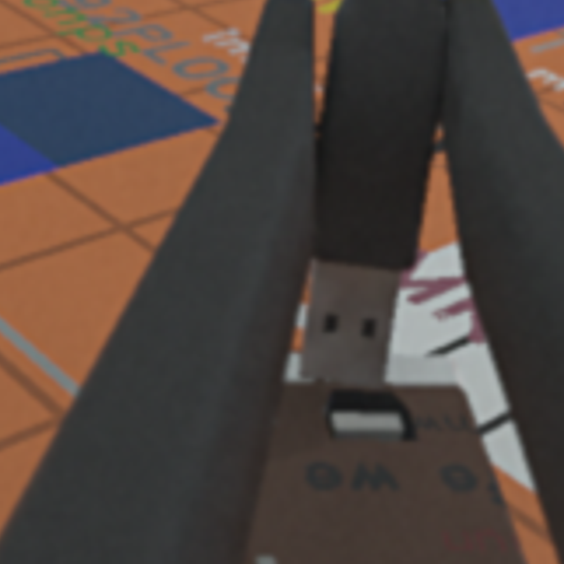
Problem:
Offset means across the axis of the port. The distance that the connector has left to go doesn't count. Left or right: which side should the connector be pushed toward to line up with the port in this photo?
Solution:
right
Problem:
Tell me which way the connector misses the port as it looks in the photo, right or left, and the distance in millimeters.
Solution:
Left, 3 millimeters
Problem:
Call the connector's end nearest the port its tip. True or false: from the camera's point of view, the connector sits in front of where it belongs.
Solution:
False
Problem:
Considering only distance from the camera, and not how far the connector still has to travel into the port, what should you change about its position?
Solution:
Move it closer to the camera
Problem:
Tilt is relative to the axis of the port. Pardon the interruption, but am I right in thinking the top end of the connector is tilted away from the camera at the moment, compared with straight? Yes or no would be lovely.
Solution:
Yes
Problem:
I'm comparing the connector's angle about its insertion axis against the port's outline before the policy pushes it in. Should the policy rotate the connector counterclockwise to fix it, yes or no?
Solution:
Yes.
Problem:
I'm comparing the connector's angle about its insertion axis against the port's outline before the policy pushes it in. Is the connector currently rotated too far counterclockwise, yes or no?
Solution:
No.
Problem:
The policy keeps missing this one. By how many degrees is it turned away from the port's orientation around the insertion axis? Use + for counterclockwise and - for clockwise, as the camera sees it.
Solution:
-8°
